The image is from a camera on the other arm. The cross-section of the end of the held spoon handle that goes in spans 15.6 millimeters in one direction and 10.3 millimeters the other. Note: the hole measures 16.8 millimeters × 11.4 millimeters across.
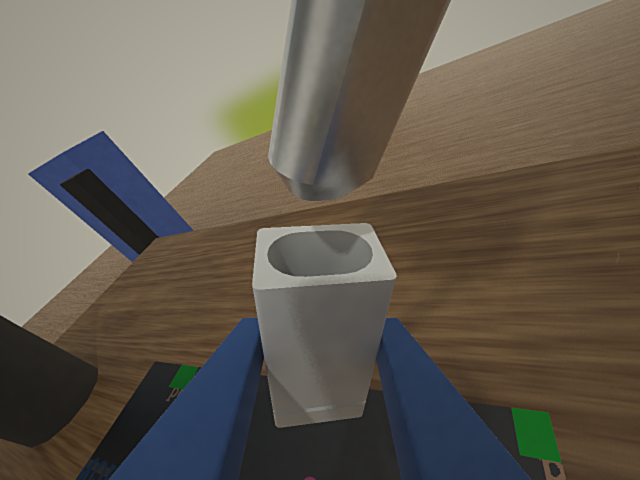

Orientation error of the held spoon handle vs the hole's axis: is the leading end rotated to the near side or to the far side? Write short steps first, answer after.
If it were straight, the held spoon handle would be seen about 65° from end-on
It's seen about 59° from end-on
Its rear end leans 65 - 59 = 6° to the near side, so its leading end points to the far side
=> Far side

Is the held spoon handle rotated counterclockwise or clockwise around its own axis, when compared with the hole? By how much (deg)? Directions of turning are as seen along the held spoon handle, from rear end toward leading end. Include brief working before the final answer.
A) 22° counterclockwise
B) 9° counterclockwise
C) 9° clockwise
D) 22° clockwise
Across its leading end, its midline runs from [287, 189] to [342, 185]
Matched to the hole, that would run from [285, 182] to [346, 192]
So it's rolled about 22° counterclockwise
=> A

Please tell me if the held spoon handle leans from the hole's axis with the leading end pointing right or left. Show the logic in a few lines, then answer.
Leading end at [316, 187]
10 mm back along its center line: [337, 119]
If it were straight, that would be at [318, 114]
The difference has a component of 18.9 px right
At about 8.01 px/mm, that's 18.9 / 8.01 = 2.4 mm
Its rear end leans asin(2.4 / 10) = 14° that way, so its leading end points left
=> Left

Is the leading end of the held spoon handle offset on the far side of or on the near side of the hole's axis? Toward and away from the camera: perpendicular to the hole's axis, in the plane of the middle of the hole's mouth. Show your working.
Leading end at [316, 187], hole at [320, 251]
Gap along the axis ≈ 9.7 mm
Pushed straight in, it lands at [315, 241]
Its miss has a component of 9.7 px to the far side
Scale that way ≈ 3.67 px/mm
Offset = 9.7 / 3.67 = 2.6 mm
=> Far side

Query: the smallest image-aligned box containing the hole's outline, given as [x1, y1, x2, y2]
[267, 230, 372, 276]

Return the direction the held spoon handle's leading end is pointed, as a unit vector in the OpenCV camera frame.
[-0.26, 0.72, 0.65]

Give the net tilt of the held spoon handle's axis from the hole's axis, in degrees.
15°
